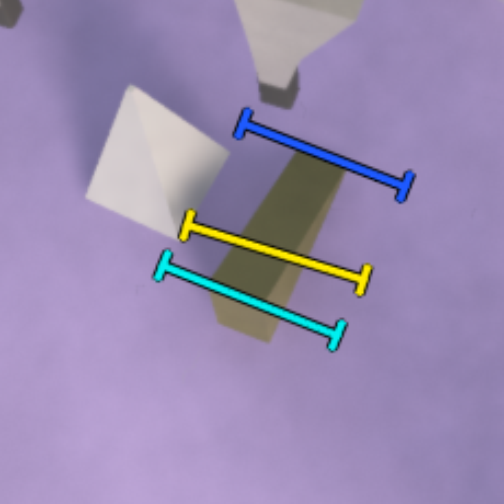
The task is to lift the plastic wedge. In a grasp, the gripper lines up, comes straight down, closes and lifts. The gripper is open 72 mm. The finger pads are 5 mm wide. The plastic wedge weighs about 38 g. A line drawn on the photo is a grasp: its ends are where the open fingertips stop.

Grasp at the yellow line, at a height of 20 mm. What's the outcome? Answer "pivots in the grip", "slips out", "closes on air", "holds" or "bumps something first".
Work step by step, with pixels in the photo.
Open fingertips: (187, 225) and (363, 279)
Way in: clear.
The fingers overlap it by 12 mm from their tips.
Width at the pads: 22 mm
Once gripped, the pads press on it head-on.
Weight: about 38 g
Center of mass: (270, 255), 1 mm horizontally from the middle of where it's gripped
The pads can hold that.
Answer: holds
